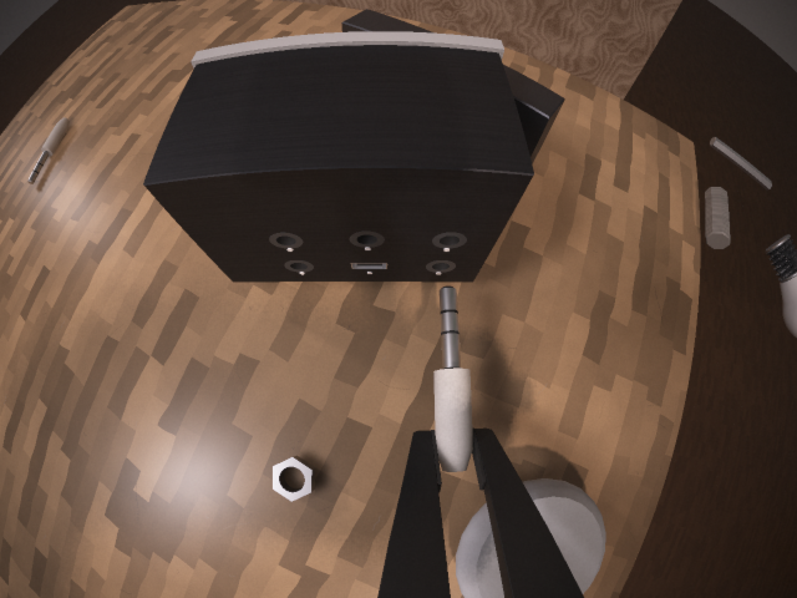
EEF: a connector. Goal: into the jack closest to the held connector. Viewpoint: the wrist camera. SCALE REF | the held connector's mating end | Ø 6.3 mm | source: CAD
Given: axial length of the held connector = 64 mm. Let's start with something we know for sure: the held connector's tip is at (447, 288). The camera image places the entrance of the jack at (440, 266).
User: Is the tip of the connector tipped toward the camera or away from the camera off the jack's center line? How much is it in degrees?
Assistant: 0°
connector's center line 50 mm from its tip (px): (453, 430)
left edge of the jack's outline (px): (431, 267)
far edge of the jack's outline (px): (441, 270)
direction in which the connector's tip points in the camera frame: [-0.01, -0.95, 0.31]
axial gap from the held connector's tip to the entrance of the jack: 9.4 mm
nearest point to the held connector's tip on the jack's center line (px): (442, 290)
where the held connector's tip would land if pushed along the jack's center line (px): (446, 264)
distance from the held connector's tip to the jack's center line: 2.8 mm
